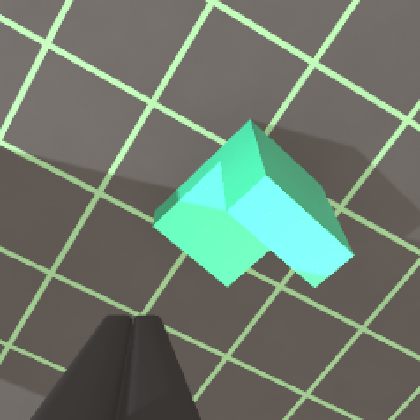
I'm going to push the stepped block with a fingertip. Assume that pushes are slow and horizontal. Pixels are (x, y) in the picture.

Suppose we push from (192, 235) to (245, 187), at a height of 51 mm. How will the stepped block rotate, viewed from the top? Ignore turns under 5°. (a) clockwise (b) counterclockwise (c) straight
a
